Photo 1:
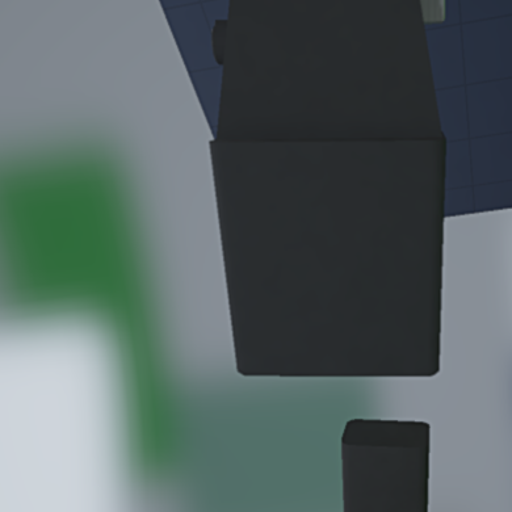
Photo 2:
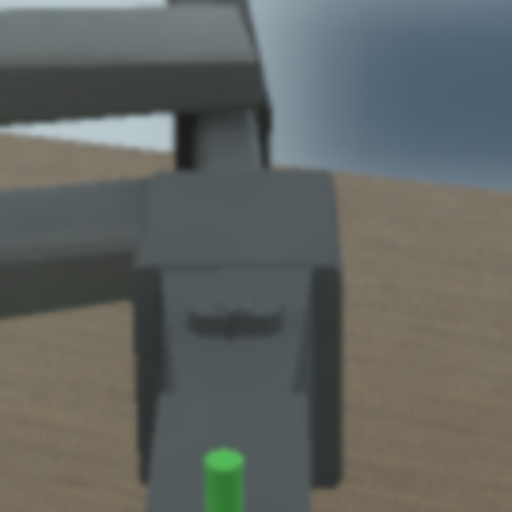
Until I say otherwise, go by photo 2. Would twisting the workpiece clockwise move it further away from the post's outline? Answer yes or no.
No
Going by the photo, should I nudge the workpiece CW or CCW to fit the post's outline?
Nudge it 3° CW.
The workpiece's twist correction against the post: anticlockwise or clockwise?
The twist correction is clockwise.
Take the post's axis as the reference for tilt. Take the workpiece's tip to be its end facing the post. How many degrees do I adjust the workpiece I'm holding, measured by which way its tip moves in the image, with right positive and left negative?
-4°
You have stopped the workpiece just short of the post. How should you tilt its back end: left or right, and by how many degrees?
Right, 4°
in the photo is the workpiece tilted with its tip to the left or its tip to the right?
right
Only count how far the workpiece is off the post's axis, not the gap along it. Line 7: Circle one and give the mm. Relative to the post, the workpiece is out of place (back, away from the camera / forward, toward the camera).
Forward, toward the camera, 4 mm
